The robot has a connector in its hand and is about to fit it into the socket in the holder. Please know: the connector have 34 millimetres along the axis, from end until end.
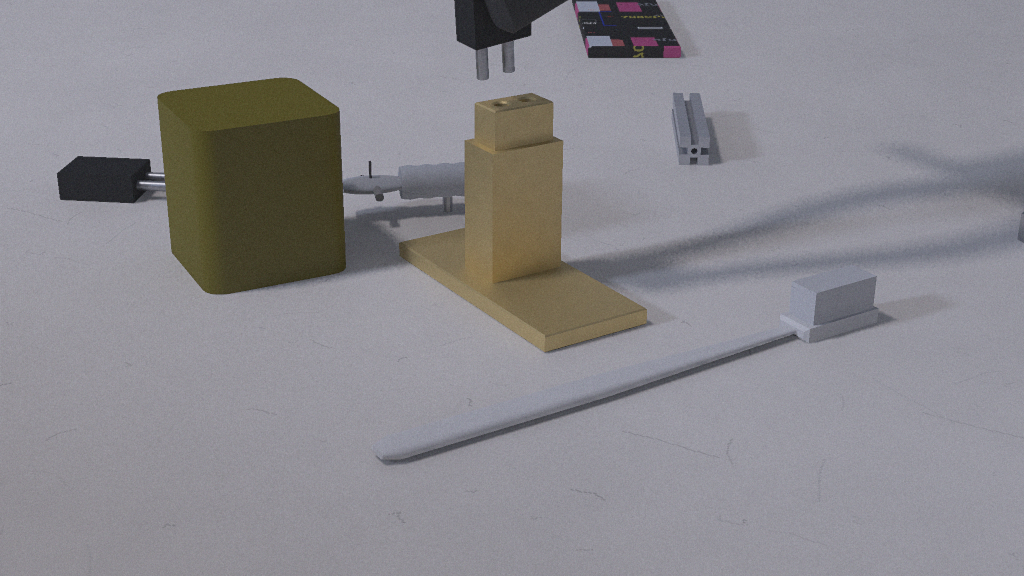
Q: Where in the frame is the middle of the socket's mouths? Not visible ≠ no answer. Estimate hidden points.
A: (514, 101)
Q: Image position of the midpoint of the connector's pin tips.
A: (495, 74)
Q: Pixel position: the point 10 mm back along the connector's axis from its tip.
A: (494, 37)
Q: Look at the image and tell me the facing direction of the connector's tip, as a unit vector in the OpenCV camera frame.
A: [0.04, 0.87, 0.49]
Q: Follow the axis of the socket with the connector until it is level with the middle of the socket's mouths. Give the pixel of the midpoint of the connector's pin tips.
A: (495, 104)
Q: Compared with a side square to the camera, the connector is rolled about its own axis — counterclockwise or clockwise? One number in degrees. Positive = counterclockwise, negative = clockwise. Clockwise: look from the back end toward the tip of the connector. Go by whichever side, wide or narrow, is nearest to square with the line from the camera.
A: 33
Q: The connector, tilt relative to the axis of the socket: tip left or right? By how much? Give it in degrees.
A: 3° right
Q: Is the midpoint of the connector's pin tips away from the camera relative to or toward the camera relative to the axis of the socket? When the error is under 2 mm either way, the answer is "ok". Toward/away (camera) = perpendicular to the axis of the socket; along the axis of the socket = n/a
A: toward
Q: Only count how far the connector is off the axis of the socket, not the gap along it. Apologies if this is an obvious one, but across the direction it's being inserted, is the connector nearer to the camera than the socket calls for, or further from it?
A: nearer
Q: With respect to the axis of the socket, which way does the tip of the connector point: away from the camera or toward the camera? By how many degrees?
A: 6° away
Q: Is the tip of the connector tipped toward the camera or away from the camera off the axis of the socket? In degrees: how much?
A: 6° away
